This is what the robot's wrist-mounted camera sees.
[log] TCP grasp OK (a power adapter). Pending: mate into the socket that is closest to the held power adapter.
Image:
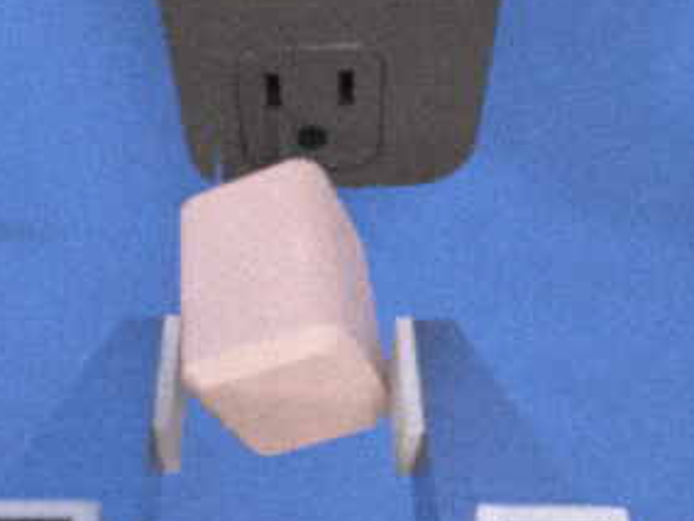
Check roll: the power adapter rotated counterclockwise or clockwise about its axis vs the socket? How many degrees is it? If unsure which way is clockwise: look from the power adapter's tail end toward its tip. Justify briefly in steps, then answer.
Across its tip, its midline runs from (233, 172) to (302, 146)
Matched to the socket, that would run from (229, 163) to (304, 156)
So it's rolled about 20° counterclockwise
Answer: Counterclockwise, 20°
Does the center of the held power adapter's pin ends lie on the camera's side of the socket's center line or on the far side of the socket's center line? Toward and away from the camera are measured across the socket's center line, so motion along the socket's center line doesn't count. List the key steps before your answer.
Tip at (267, 159), socket at (310, 113)
Gap along the axis ≈ 1.1 mm
Pushed straight in, it lands at (267, 155)
Its miss has a component of 42.7 px away from the camera
Scale that way ≈ 4.2 px/mm
Offset = 42.7 / 4.2 = 10.2 mm
Answer: Far side
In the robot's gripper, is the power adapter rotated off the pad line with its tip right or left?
Left
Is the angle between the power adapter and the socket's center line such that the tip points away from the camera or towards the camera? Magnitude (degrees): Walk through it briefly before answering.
If it were straight, the power adapter would be seen about 42° from end-on
It's seen about 42° from end-on
Its tail end leans 42 - 42 = 0°
Answer: 0°
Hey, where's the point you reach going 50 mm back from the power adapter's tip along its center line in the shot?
(290, 386)
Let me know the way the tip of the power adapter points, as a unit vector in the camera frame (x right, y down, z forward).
[-0.07, -0.76, 0.65]
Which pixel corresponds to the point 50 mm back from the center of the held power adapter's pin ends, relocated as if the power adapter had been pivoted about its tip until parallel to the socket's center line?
(260, 388)
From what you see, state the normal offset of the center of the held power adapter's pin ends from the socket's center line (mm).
12.9 mm
